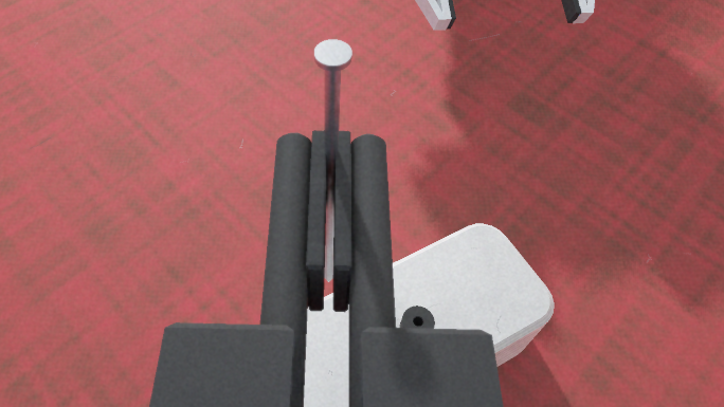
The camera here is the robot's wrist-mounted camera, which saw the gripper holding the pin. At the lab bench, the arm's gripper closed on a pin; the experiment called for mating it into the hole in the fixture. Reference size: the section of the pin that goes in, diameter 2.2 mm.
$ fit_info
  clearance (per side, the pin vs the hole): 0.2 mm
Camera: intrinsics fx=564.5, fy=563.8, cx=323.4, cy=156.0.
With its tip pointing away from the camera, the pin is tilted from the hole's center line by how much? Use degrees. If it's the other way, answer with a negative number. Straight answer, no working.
0
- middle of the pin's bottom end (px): (328,281)
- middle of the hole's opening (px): (418,321)
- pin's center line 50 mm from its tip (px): (331,148)
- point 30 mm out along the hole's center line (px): (437,271)
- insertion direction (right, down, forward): [0.00, 0.60, 0.80]
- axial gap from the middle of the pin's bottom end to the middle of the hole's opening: 23.5 mm
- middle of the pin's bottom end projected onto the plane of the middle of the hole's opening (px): (327,319)
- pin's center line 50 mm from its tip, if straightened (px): (331,148)
